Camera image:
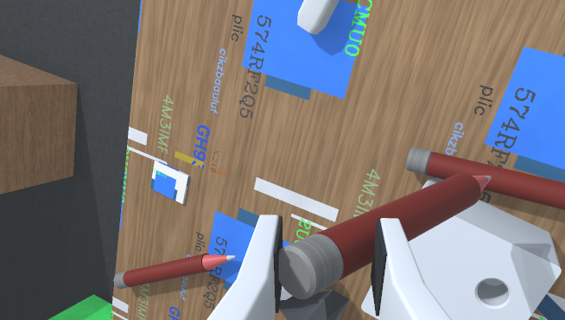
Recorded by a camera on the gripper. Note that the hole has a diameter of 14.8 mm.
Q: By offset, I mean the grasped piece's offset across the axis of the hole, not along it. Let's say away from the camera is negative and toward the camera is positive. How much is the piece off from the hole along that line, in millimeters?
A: +61.5 mm
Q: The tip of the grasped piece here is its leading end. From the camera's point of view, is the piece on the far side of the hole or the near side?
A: The near side
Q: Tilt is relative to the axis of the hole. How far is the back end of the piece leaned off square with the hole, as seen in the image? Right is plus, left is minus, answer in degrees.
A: -20°
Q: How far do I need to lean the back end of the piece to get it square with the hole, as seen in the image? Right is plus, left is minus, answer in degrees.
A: 20°
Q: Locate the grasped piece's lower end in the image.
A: (489, 177)
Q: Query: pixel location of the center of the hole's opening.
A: (492, 293)
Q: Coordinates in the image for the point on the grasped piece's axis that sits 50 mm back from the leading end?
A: (436, 203)
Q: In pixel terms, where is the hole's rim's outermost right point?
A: (508, 295)
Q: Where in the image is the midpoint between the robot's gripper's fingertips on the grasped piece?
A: (328, 247)
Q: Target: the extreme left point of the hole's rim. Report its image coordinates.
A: (477, 291)
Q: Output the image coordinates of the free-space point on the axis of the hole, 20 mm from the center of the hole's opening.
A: (491, 312)
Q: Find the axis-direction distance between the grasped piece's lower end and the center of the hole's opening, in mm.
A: 10.7 mm
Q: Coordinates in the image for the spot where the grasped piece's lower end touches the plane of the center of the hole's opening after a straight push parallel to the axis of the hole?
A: (490, 172)
